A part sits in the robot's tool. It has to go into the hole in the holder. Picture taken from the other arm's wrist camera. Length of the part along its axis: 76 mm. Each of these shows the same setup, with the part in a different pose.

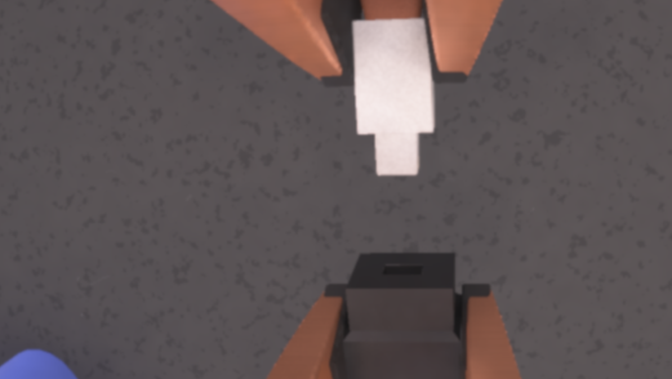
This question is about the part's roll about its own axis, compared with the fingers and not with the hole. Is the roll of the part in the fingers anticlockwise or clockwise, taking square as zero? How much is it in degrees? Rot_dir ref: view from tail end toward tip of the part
0°
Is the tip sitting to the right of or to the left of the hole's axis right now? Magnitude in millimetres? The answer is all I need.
0 mm
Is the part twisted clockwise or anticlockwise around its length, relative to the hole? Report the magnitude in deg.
0°
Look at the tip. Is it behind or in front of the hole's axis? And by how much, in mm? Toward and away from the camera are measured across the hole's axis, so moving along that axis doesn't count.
0 mm
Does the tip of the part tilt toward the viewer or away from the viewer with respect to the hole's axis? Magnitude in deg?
0°
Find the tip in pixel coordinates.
x=398, y=171
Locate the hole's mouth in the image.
x=403, y=269

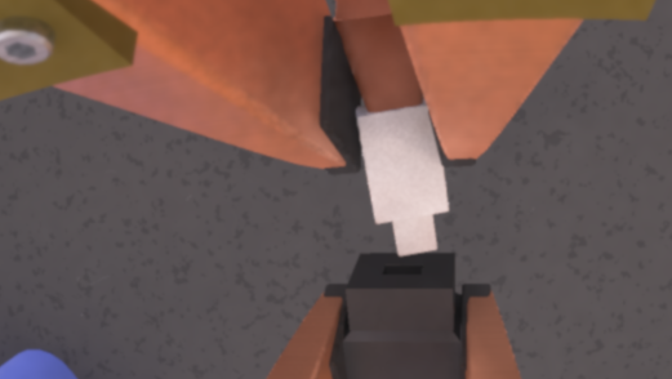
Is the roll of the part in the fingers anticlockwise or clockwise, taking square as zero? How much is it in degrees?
anticlockwise, 11°
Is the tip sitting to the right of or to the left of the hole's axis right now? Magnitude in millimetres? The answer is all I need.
right, 3 mm
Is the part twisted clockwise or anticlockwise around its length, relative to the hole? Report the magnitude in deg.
anticlockwise, 11°
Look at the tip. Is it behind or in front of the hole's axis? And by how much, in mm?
in front, 3 mm
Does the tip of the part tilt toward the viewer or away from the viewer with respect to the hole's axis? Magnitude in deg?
away, 7°
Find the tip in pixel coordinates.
x=416, y=247
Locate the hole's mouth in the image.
x=403, y=269

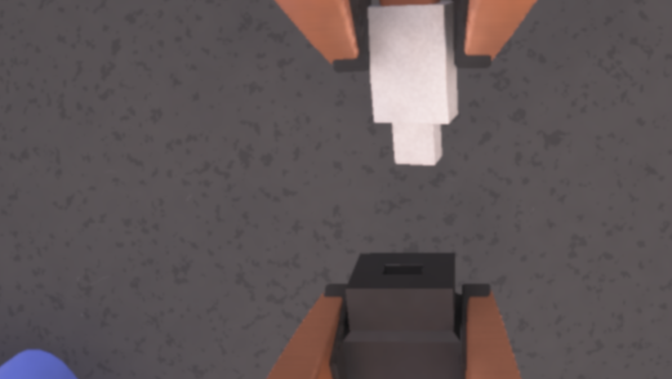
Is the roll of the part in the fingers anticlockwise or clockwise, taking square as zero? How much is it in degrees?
clockwise, 18°
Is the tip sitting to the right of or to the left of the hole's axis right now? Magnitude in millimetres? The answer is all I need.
right, 4 mm
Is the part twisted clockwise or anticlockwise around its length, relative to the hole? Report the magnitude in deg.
clockwise, 13°
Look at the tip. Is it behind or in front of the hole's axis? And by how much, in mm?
in front, 3 mm
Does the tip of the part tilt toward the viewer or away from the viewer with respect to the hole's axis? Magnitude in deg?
away, 6°
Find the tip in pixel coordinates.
x=418, y=160
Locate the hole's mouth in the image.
x=403, y=269
